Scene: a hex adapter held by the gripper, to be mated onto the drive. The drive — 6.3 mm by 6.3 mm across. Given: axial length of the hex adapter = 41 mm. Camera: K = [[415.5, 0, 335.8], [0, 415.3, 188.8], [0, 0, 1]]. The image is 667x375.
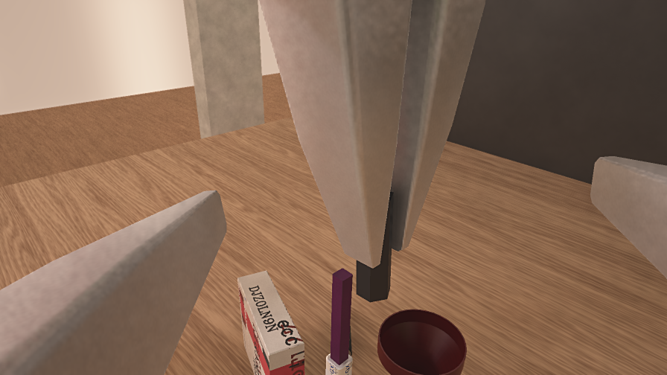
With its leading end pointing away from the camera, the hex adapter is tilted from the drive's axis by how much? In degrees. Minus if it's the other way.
-2.9

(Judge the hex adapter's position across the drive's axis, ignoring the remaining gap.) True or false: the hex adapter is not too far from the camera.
True

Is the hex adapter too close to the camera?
Yes.

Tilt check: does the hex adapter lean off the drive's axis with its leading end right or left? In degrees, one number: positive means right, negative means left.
2.9

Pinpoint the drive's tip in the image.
(342, 274)

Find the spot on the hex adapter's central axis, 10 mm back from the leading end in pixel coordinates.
(373, 270)

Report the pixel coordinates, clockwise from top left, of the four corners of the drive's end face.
(331, 274), (342, 267), (353, 274), (342, 281)

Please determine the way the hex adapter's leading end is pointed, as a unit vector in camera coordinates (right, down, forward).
[0.02, 0.92, 0.40]

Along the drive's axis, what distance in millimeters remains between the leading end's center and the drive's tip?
3.4 mm

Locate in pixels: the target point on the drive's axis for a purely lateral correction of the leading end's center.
(342, 267)

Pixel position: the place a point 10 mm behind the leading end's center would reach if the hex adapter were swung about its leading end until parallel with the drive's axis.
(375, 270)

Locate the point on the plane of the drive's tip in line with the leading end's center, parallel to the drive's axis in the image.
(372, 298)

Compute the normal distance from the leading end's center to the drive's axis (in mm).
18.6 mm
